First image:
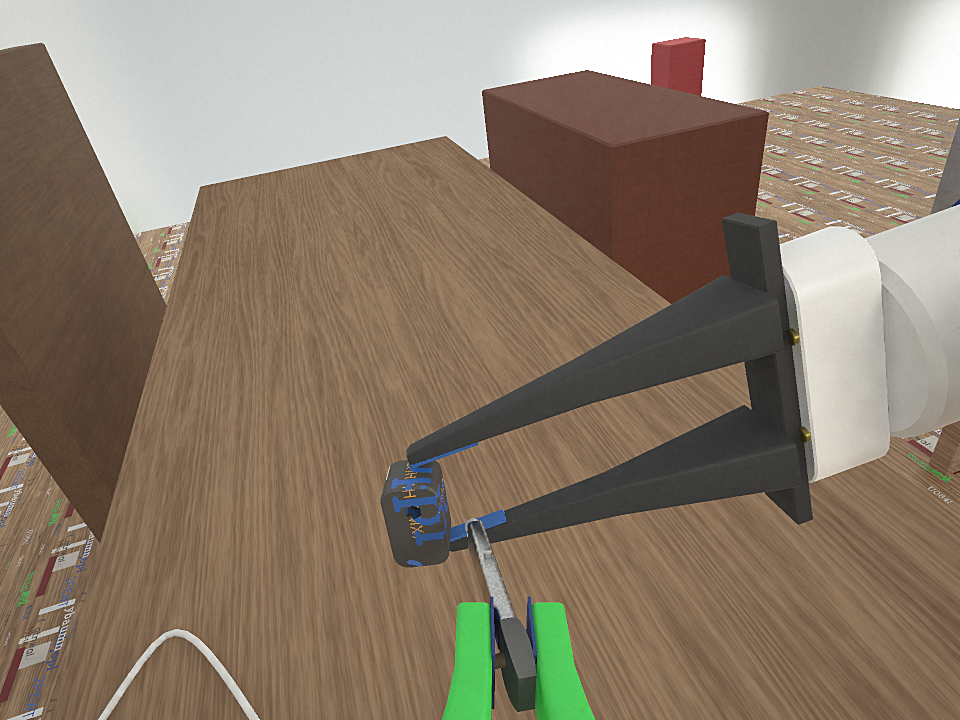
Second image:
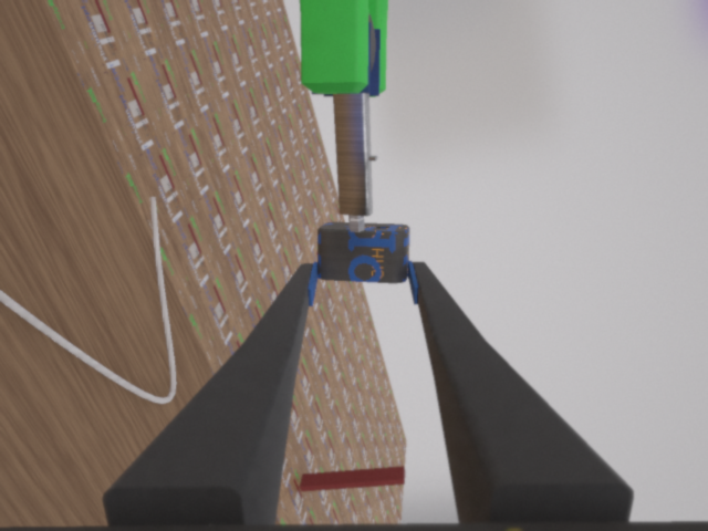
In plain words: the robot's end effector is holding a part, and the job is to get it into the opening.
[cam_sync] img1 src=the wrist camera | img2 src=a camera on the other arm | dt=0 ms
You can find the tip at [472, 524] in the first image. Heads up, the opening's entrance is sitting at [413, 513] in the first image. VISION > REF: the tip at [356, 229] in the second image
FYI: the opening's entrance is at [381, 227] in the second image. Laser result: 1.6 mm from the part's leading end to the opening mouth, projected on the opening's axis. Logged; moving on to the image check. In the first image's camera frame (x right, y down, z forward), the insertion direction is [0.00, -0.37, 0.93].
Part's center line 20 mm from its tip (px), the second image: [353, 160]
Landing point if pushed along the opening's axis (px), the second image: [356, 235]
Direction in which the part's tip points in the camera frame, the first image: [-0.20, -0.35, 0.92]
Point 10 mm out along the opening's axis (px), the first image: [409, 535]
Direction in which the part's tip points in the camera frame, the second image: [0.04, 0.91, 0.40]

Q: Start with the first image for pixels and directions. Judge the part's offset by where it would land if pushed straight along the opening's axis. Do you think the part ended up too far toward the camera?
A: No

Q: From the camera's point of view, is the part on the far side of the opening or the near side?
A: The far side
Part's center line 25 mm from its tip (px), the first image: [491, 583]
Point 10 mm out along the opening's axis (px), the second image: [382, 195]
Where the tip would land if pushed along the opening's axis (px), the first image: [472, 520]

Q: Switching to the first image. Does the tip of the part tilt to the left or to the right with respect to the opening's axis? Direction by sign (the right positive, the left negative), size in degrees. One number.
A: -11

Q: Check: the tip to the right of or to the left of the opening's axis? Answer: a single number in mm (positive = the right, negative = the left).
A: 17

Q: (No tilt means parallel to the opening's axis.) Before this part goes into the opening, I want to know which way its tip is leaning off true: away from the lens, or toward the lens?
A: Away from the lens

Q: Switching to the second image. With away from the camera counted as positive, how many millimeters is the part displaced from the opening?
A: -16 mm
